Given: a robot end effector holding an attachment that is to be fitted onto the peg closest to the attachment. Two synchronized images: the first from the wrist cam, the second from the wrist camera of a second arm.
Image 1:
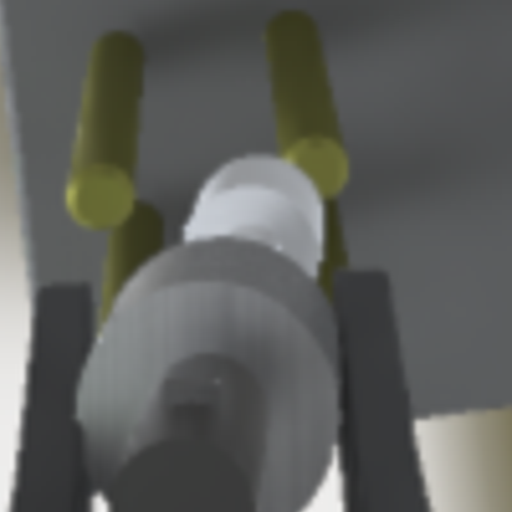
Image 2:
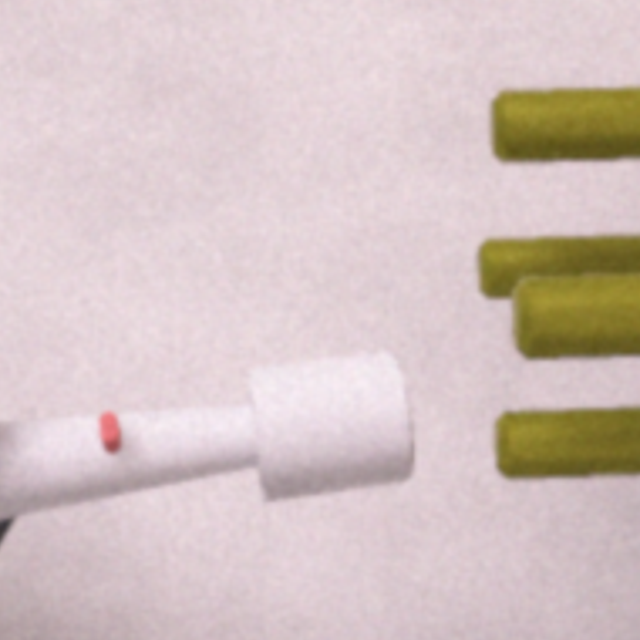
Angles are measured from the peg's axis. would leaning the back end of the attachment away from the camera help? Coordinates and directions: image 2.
yes
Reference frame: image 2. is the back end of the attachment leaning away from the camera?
no
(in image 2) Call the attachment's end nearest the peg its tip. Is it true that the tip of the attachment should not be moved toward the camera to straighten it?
No
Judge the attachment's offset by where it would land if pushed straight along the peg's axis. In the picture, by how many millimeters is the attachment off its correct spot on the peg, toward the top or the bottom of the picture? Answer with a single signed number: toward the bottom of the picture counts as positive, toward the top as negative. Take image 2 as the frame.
-3.3 mm
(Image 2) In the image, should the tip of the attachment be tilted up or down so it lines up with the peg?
down
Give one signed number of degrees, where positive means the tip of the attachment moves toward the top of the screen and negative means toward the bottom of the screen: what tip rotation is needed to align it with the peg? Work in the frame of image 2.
-6
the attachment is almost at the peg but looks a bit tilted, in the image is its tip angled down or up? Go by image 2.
its tip is angled up.
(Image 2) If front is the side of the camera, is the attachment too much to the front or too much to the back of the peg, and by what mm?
Too much to the front, 5.4 mm.
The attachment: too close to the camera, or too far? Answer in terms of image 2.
Too close
